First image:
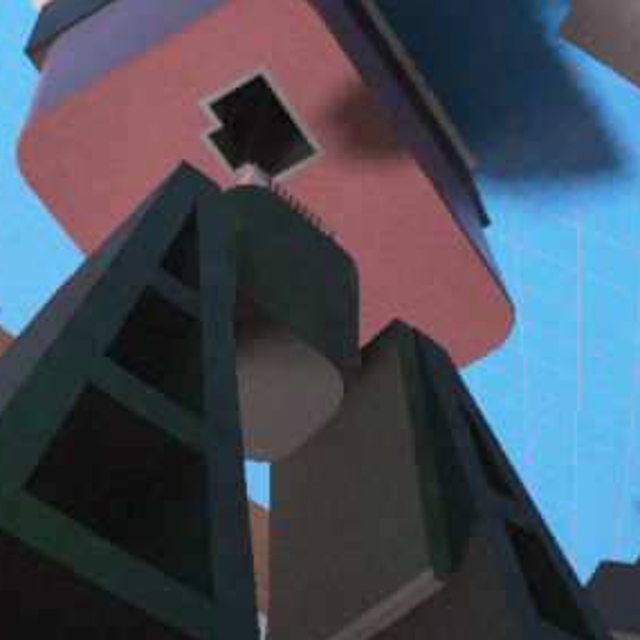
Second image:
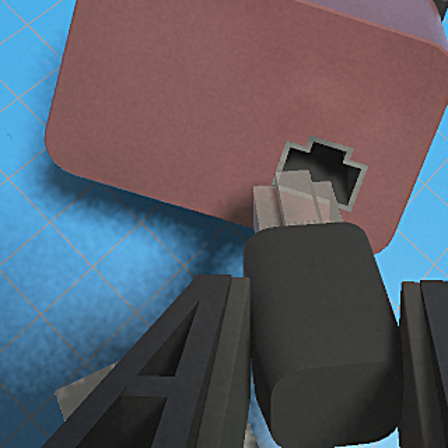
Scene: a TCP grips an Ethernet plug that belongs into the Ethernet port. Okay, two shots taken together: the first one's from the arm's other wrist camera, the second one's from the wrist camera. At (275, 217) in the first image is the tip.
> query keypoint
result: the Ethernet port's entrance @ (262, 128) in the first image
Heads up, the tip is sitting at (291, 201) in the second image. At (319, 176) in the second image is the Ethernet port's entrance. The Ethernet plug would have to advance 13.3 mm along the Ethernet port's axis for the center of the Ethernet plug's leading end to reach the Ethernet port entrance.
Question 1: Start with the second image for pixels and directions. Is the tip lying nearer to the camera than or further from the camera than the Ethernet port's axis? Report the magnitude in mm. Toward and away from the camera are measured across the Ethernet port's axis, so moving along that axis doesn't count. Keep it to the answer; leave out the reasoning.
nearer, 2.7 mm
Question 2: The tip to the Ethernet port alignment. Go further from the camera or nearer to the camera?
further
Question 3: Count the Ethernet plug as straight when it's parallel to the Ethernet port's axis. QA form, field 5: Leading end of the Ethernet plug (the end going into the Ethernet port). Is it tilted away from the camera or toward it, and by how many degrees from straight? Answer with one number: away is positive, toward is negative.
-2°
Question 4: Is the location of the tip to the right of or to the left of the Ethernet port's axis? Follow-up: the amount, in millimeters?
left, 3.9 mm
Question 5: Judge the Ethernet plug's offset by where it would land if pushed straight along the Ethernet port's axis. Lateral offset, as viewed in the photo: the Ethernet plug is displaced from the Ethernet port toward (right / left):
Left
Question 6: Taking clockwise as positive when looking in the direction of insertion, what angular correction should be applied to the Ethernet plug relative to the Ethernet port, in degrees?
17°
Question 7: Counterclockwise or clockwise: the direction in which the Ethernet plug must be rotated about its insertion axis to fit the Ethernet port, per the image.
clockwise
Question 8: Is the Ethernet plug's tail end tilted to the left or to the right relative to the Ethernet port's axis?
right
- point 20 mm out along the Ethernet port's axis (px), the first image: (270, 210)
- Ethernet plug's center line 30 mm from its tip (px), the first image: (253, 331)
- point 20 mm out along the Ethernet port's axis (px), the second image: (313, 244)
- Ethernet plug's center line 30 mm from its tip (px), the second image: (323, 344)
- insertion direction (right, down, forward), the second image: [0.03, -0.32, 0.95]
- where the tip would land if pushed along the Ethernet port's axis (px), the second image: (297, 159)
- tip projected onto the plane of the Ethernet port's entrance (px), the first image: (269, 163)
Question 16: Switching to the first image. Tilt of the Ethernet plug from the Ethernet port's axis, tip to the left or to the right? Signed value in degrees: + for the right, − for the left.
5
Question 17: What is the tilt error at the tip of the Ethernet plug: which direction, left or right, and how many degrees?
Right, 5°
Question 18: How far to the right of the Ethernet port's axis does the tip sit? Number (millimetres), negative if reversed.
0.5
